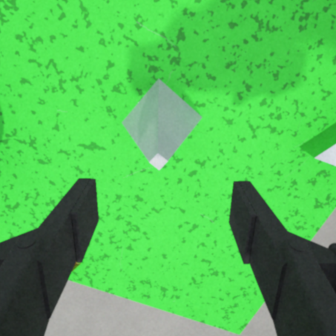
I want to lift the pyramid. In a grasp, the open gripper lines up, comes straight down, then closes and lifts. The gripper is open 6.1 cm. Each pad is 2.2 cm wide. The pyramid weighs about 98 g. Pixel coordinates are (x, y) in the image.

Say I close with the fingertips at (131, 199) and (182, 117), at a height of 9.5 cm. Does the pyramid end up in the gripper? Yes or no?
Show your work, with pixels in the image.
Way in: clear.
The fingers overlap it by 0.4 cm from their tips.
Width at the pads: 1.0 cm
Once gripped, the pads press on it about 15° from head-on.
Weight: about 98 g
Center of mass: (161, 128), 0.0 cm horizontally from the middle of where it's gripped
The pads can hold that.
Answer: Yes
